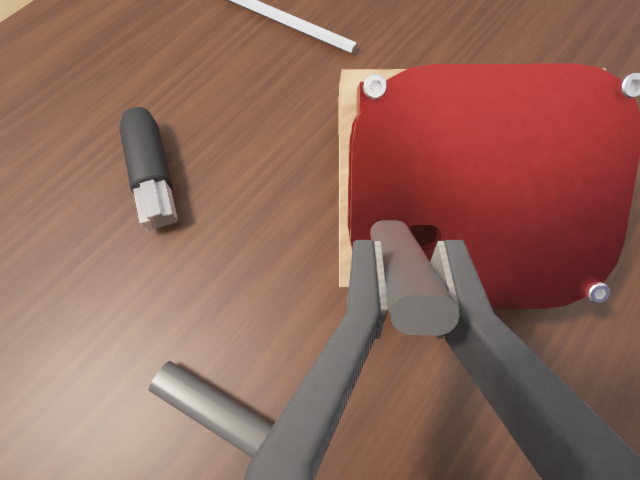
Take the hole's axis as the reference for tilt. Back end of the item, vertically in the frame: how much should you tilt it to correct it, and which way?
2°, up

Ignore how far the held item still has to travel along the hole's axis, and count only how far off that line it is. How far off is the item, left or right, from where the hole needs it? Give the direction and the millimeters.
9.3 mm left

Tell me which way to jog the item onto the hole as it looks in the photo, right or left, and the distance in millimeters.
Right, 9.3 millimeters

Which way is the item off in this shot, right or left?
It's off to the left.

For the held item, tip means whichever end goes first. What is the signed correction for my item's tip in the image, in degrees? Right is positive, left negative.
-2°

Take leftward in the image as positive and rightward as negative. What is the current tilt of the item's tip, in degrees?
-2°

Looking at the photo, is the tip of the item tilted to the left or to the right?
To the right.

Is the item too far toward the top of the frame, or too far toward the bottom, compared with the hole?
Too far toward the top

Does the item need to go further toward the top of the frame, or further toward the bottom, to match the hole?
Further toward the bottom
